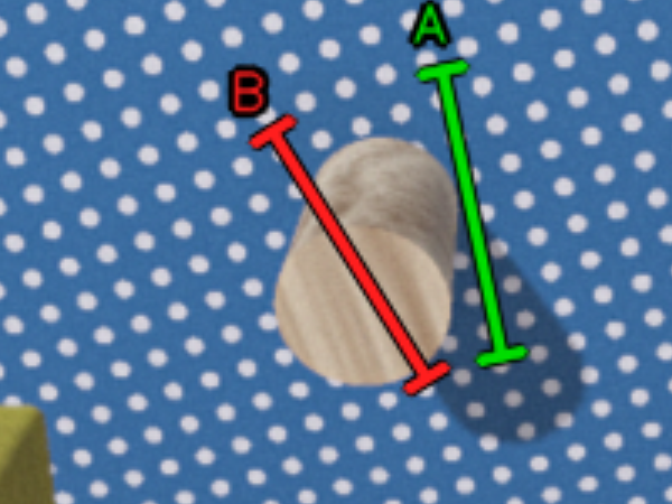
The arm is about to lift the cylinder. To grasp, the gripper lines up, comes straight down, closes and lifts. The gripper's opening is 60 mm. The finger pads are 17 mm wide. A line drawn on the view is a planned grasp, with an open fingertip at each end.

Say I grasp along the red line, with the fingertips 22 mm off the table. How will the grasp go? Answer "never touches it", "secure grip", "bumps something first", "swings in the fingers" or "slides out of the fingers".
secure grip
